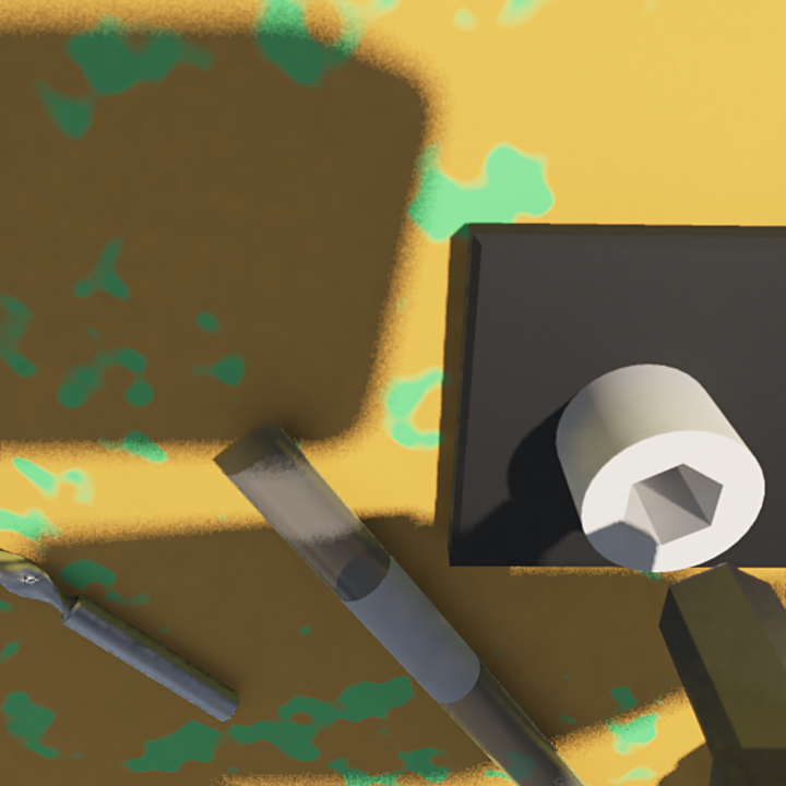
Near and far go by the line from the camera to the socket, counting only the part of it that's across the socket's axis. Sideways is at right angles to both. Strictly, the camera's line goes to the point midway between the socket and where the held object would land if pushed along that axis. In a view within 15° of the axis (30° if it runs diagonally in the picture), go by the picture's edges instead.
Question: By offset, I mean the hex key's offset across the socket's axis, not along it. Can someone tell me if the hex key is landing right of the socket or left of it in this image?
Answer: It's landing left of it.

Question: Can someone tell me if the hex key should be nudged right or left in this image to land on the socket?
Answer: It should be nudged right.

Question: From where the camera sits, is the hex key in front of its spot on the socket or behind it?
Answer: behind

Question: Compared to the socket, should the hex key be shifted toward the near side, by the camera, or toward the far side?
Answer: Toward the near side, 1.2 mm.
